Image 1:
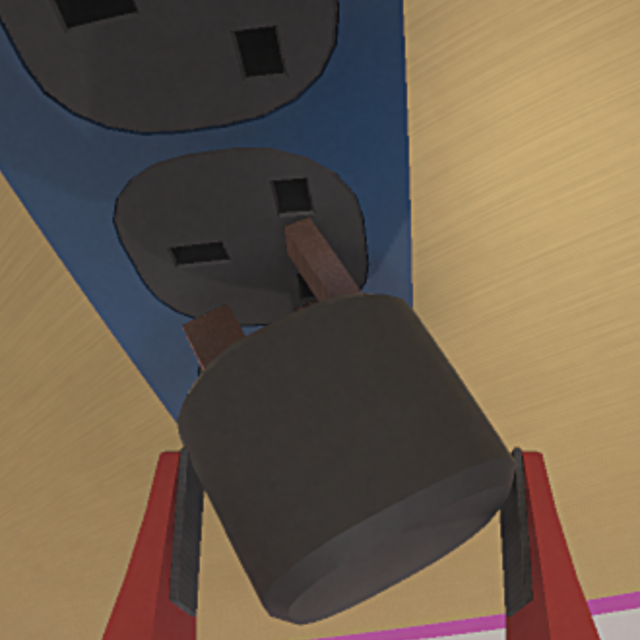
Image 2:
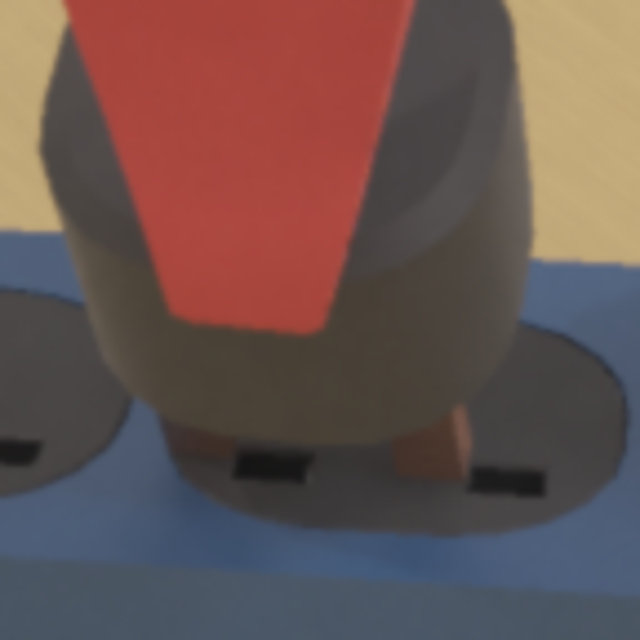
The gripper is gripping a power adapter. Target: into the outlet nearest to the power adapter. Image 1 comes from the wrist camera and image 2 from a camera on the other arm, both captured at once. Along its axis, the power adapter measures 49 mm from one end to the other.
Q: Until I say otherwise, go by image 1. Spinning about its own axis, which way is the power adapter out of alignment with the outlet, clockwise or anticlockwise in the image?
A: It's out clockwise.
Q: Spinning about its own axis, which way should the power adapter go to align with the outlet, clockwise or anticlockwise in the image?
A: It should go anticlockwise.
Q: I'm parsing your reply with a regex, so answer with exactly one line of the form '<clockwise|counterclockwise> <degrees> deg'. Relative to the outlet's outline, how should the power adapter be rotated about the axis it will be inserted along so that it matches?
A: counterclockwise 5 deg
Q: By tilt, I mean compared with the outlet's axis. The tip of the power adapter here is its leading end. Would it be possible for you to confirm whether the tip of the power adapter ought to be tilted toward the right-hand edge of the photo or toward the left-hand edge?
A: It ought to be tilted toward the right-hand edge.
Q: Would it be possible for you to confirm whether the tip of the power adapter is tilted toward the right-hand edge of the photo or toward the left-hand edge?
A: It is tilted toward the left-hand edge.
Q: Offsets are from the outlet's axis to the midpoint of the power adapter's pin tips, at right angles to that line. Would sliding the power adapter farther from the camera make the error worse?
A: Yes
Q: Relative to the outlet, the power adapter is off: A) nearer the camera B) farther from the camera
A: B
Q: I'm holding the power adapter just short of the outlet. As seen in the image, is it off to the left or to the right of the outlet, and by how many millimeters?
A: To the right, 1 mm
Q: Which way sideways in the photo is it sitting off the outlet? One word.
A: right
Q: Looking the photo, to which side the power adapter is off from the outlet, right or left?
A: Right
